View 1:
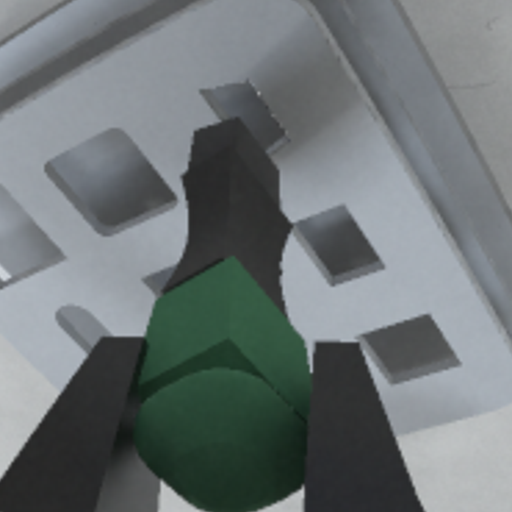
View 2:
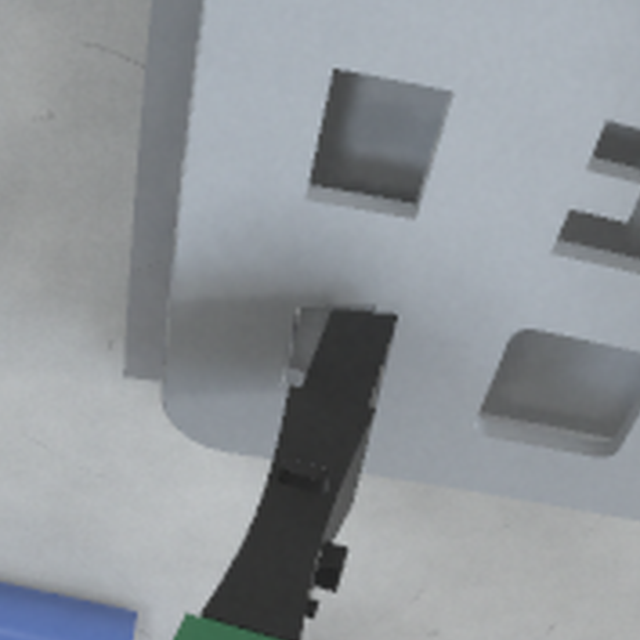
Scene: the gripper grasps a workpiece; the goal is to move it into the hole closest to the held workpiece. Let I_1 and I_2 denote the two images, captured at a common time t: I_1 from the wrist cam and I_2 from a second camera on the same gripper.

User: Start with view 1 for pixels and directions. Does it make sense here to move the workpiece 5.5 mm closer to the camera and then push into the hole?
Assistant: No. Tilt the workpiece's rear end 6° left and 9° farther from the camera, pivoting on its tip. Twist it 2° clockwise, as seen from its rear end. Then make that move, and slide it straight in.
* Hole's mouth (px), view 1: (248, 120)
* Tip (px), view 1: (240, 153)
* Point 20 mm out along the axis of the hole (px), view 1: (228, 184)
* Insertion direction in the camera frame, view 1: [0.09, -0.70, 0.71]
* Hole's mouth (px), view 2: (325, 352)
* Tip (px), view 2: (356, 352)
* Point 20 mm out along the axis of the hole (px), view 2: (315, 464)
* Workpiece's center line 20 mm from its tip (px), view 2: (317, 463)
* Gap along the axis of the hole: 3.2 mm
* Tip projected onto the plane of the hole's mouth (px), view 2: (357, 336)
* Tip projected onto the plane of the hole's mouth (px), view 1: (243, 143)
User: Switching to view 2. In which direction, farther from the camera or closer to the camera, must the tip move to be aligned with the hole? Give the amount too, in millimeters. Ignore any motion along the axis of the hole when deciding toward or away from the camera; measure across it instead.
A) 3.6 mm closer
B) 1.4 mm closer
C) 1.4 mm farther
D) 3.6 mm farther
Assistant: D
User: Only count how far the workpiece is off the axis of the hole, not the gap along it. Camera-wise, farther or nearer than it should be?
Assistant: Nearer
